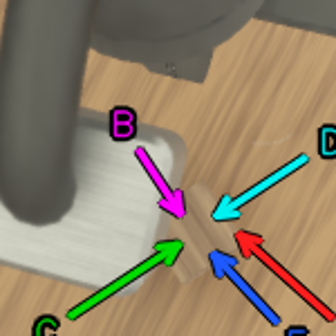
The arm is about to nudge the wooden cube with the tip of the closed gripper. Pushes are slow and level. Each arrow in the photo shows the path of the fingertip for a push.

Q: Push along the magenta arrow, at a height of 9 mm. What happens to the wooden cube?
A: It slides along with almost no turn.
